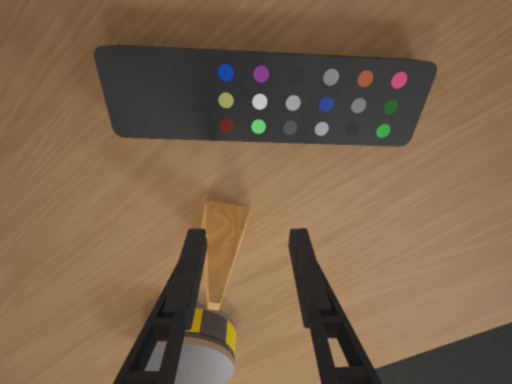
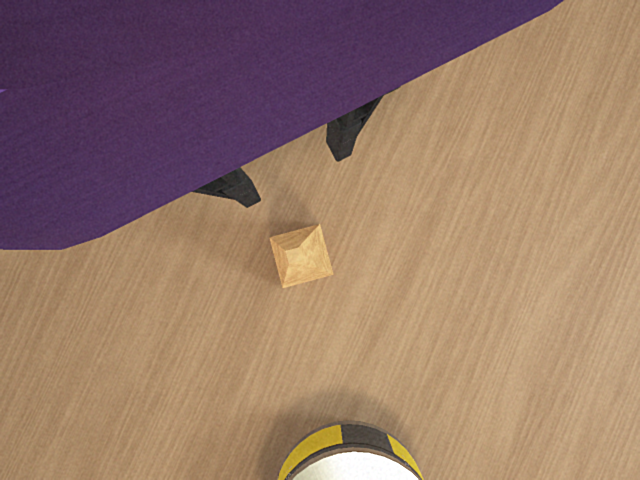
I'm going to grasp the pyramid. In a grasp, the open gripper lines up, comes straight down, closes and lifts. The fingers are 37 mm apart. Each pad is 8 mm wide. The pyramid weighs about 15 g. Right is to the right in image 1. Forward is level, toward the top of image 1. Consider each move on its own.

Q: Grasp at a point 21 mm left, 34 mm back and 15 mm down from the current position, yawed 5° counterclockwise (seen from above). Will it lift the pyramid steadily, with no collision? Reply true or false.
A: true

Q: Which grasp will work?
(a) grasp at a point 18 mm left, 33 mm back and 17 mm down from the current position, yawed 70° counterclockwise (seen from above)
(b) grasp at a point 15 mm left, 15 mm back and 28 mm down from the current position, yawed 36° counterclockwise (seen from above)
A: (a)

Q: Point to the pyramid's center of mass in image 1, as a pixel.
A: (222, 240)

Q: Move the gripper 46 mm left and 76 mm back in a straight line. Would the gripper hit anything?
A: No
